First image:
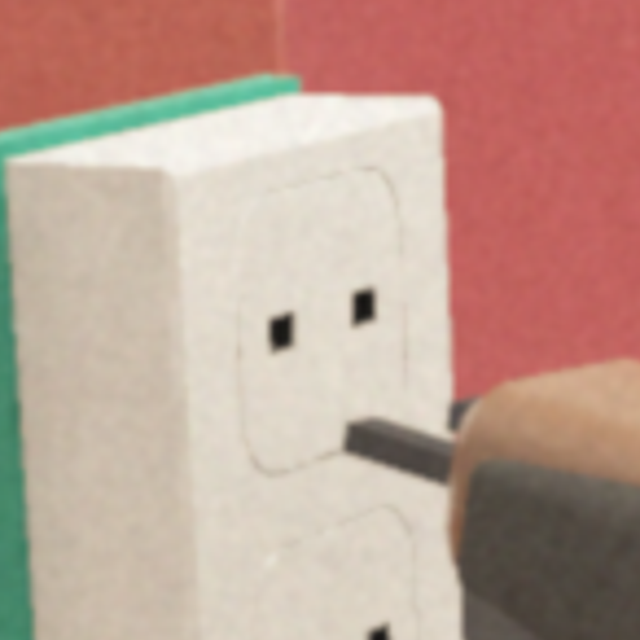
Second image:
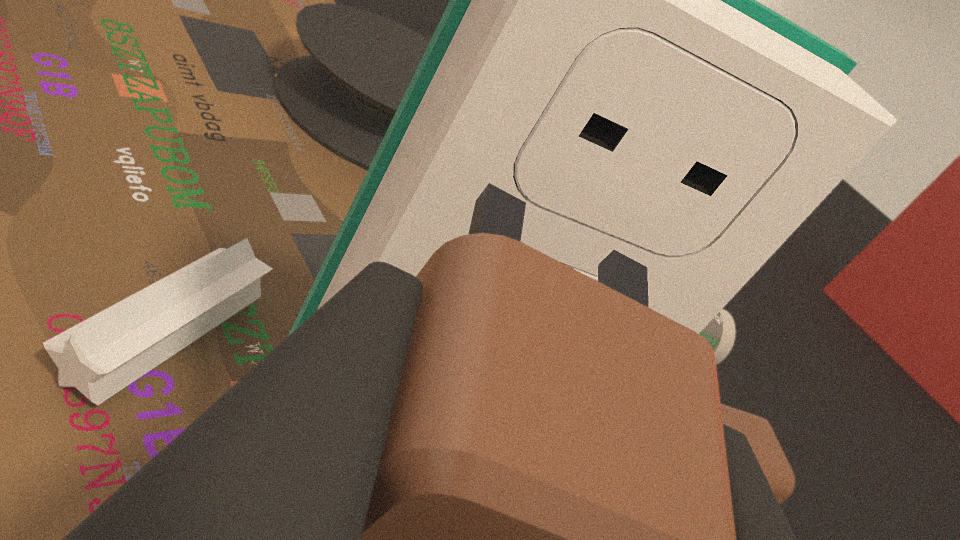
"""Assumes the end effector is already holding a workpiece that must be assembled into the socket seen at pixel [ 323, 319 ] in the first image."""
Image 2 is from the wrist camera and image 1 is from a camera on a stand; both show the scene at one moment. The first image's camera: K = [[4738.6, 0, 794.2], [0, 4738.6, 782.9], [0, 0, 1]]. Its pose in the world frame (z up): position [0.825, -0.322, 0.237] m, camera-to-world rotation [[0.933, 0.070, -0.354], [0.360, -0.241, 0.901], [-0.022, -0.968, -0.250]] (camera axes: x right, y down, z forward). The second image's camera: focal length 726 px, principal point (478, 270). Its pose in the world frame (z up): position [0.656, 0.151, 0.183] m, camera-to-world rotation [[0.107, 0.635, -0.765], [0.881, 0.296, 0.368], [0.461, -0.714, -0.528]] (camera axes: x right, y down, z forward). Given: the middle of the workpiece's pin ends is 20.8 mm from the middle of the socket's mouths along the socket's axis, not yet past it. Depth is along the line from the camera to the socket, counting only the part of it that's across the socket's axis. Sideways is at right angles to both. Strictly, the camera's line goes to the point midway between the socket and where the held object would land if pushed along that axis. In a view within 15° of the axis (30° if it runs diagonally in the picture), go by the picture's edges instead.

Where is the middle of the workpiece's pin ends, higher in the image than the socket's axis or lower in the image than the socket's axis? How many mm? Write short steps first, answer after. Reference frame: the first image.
Tip at (408, 422), socket at (323, 319)
Gap along the axis ≈ 20.8 mm
Pushed straight in, it lands at (260, 414)
Its miss has a component of 98.0 px down in the image
Scale that way ≈ 7.91 px/mm
Offset = 98.0 / 7.91 = 12.4 mm
Answer: lower, 12.4 mm

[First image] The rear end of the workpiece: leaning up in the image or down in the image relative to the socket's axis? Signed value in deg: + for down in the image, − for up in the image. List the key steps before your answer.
Tip at (408, 422)
10 mm back along its center line: (473, 443)
If it were straight, that would be at (480, 426)
The difference has a component of 17.7 px down in the image
At about 8.15 px/mm, that's 17.7 / 8.15 = 2.2 mm
Its rear end leans asin(2.2 / 10) = 13° that way, so its tip points up in the image
Answer: 13

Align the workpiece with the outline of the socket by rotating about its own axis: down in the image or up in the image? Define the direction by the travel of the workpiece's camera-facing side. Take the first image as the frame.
down

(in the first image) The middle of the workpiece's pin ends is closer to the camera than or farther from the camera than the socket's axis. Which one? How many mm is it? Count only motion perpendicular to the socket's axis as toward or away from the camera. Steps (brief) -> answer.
The first image: tip at (408, 422), socket at (323, 319)
The second image: tip at (563, 232), socket at (655, 156)
Let g be the gap along the axis, d the offset away from the first image's camera, and s the offset downward in the first image
s ≈ 12.4 mm
In the first image it looks 10.9 mm out along the axis: 0.88 g + 0.47 d - 0.01 s = 10.9
In the second image it looks 3.5 mm out along the axis: 0.57 g + 0.77 d + 0.28 s = 3.5
Solving: g = 20.7 mm, d = -15.3 mm
Answer: closer, 15.3 mm

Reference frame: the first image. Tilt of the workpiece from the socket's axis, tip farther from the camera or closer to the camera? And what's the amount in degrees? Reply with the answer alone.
farther, 6°
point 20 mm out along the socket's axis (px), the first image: (462, 325)
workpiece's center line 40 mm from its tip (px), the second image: (543, 467)
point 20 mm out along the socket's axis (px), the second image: (690, 222)
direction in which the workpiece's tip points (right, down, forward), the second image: [0.14, -0.70, 0.70]
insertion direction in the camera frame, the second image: [-0.08, -0.63, 0.78]
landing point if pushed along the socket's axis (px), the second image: (543, 162)

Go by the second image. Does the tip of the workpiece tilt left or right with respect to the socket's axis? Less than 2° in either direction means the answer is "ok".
right
